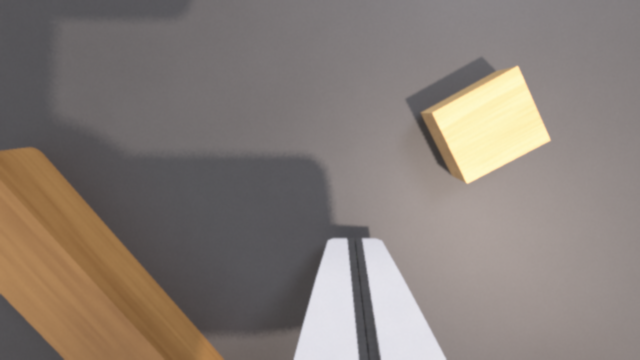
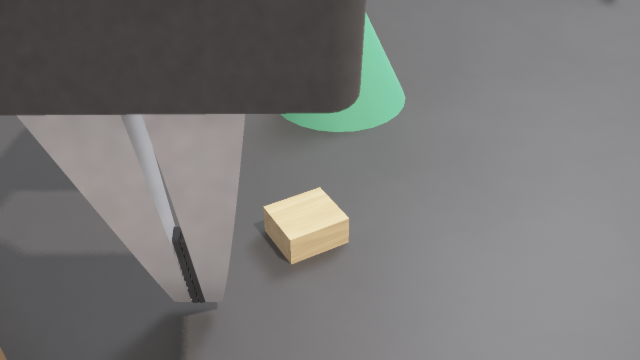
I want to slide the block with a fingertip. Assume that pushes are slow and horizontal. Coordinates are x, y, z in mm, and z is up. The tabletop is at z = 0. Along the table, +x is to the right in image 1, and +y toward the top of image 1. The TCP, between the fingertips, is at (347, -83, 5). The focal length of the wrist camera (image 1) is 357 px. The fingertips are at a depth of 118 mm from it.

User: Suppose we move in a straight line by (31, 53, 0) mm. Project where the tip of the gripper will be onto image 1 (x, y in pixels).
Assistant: (461, 78)

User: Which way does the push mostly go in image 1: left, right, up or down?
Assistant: up

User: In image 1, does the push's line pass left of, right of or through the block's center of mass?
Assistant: Left of it

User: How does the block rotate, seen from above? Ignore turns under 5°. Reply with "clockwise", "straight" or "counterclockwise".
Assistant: clockwise

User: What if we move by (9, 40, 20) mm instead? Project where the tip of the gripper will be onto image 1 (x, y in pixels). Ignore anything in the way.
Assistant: (399, 122)

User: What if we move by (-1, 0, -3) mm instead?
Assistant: (351, 240)
